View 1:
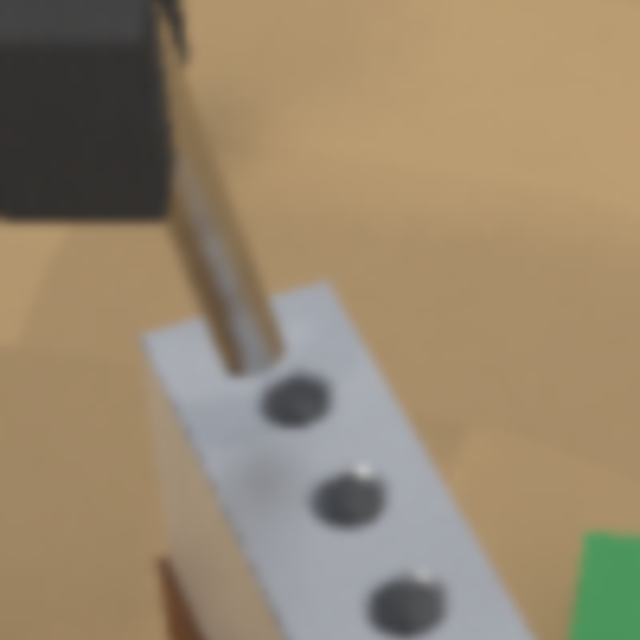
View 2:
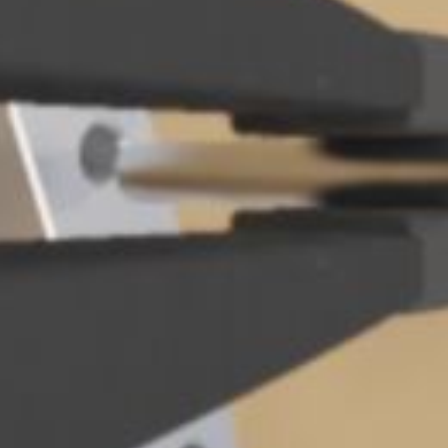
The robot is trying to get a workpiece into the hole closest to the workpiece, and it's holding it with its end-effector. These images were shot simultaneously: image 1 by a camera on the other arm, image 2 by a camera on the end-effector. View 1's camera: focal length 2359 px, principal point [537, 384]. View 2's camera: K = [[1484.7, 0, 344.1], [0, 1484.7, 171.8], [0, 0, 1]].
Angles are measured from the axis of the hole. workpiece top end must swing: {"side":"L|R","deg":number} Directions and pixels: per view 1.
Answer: {"side":"R","deg":12}
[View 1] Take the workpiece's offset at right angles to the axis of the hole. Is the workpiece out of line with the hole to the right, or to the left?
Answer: left
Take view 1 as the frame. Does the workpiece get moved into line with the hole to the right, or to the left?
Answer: right
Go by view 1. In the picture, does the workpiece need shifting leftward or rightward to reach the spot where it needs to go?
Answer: It needs shifting rightward.
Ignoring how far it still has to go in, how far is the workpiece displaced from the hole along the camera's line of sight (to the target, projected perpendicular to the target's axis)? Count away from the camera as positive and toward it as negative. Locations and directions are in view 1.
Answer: -1.8 mm
